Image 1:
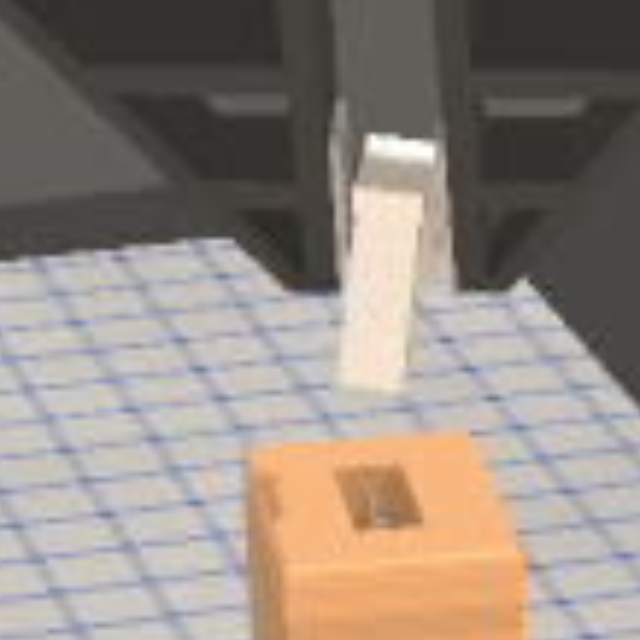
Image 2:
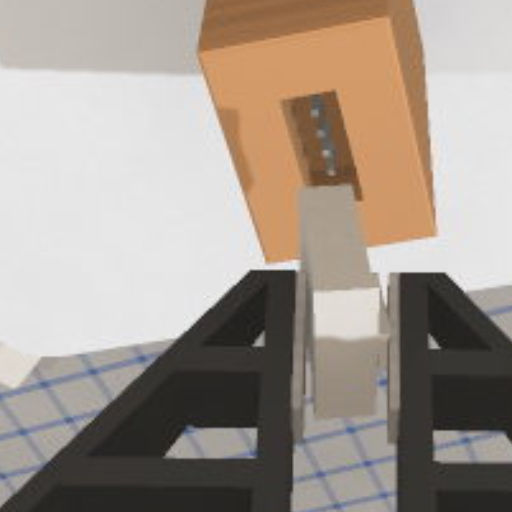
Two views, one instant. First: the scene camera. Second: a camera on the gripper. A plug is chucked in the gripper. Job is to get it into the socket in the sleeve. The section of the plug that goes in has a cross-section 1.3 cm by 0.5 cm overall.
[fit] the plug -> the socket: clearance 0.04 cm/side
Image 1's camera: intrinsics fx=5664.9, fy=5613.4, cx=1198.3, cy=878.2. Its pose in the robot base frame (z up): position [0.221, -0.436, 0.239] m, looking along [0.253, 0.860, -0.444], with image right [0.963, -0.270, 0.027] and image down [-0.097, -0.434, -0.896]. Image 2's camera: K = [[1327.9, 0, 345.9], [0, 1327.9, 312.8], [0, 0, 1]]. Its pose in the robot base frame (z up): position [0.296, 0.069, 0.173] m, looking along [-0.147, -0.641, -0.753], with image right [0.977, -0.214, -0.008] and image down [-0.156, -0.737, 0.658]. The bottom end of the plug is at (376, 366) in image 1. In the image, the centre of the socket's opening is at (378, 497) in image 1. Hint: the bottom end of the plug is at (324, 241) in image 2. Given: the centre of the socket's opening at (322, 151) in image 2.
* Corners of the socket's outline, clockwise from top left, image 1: (331, 468), (401, 463), (426, 525), (355, 531)
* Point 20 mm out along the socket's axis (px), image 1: (369, 268)
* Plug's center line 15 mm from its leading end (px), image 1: (393, 190)
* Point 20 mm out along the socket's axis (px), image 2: (318, 276)
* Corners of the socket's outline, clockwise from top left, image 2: (279, 100), (335, 90), (364, 200), (311, 209)
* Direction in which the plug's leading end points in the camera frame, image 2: [-0.12, -0.62, 0.77]
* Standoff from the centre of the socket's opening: 12.3 mm
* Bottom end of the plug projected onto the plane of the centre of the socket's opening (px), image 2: (327, 167)
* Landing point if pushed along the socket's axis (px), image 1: (382, 506)
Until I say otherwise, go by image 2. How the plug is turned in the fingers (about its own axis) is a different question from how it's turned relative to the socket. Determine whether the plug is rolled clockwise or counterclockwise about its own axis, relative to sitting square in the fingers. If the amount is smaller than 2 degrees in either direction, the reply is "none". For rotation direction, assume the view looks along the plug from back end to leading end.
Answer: none
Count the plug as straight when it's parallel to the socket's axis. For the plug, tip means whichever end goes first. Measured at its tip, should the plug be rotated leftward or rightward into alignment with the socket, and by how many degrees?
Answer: Rightward, 7°
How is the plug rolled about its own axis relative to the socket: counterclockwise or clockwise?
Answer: Clockwise
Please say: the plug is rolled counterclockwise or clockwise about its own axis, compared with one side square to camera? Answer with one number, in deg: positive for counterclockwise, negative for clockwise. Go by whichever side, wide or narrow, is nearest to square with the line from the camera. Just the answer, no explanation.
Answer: -8
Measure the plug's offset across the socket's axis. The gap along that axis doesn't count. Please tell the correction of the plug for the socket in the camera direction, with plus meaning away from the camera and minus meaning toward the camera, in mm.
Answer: -2.0 mm
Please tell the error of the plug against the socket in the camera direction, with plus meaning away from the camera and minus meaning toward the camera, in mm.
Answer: +2.0 mm
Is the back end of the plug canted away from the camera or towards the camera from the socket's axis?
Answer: Towards
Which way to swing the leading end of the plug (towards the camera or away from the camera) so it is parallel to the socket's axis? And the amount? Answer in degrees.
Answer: Towards, 3 degrees
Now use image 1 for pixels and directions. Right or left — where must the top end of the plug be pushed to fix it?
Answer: It must be pushed to the left.
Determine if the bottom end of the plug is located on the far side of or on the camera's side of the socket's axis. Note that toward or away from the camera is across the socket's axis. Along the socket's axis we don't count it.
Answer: Camera's side
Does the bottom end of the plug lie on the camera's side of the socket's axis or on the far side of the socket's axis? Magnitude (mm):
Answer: Camera's side, 2.0 mm
